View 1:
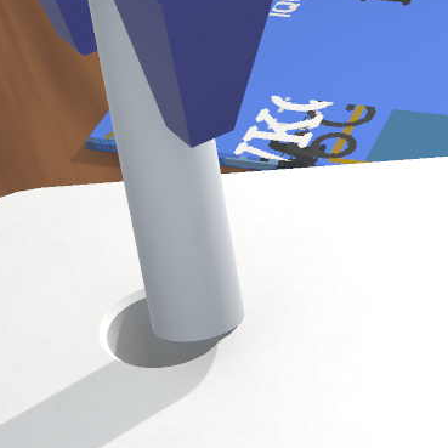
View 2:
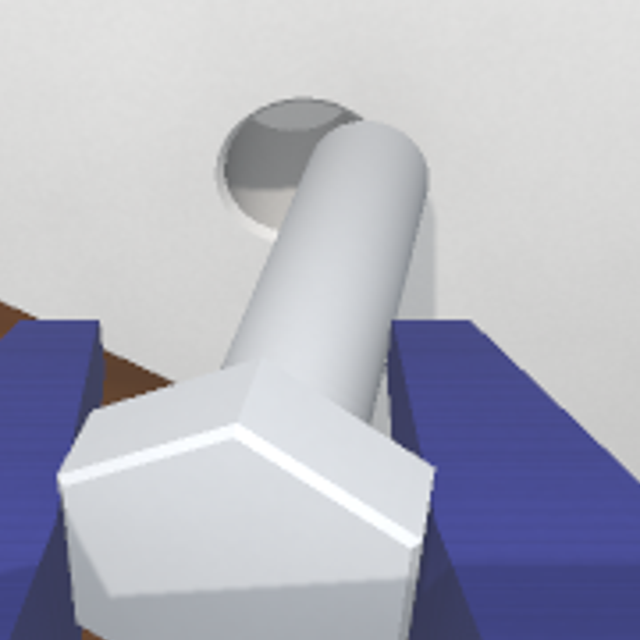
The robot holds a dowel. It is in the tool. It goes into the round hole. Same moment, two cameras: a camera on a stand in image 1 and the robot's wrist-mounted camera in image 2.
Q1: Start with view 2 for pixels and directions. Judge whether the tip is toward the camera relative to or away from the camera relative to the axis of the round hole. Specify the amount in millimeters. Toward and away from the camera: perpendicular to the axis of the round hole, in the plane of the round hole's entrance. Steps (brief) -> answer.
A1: View 2: tip at [370, 171], round hole at [301, 175]
View 1: tip at [200, 330], round hole at [165, 324]
Let g be the gap along the axis, d the offset away from view 2's camera, and s the offset to the right in view 2
s ≈ 6.3 mm
In view 2 it looks 0.1 mm out along the axis: 0.55 g + 0.84 d - 0.04 s = 0.1
In view 1 it looks -1.5 mm out along the axis: 0.78 g - 0.32 d - 0.54 s = -1.5
Solving: g = 2.1 mm, d = -0.9 mm
Final answer: 0.9 mm toward
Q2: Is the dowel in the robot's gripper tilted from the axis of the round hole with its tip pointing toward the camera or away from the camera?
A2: away
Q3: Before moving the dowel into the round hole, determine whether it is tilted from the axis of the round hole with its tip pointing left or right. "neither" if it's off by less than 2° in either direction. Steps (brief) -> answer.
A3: Tip at [370, 171]
50 mm back along its center line: [241, 557]
If it were straight, that would be at [432, 629]
The difference has a component of 181.1 px left
At about 16.88 px/mm, that's 181.1 / 16.88 = 10.7 mm
Its tail end leans asin(10.7 / 50) = 12° that way, so its tip points right
Final answer: right
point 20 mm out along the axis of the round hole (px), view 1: [138, 189]
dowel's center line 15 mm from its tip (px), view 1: [179, 213]
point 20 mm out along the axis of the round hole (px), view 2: [309, 312]
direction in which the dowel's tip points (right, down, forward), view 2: [0.23, -0.59, 0.77]
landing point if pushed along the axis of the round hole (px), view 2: [368, 159]
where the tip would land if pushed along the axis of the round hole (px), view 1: [202, 343]
